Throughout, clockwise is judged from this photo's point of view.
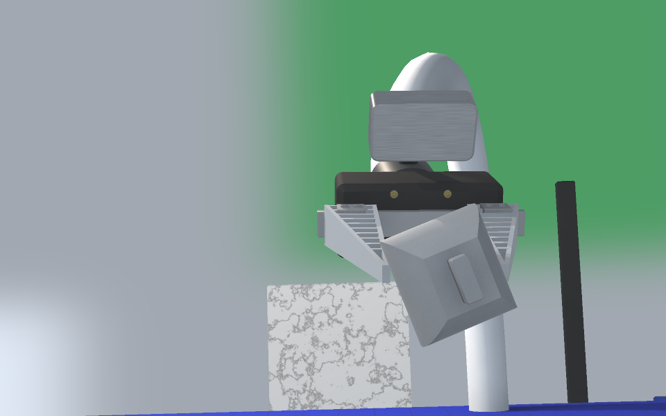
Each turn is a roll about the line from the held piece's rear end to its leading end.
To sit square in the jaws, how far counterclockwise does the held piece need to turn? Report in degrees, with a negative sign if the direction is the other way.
-22
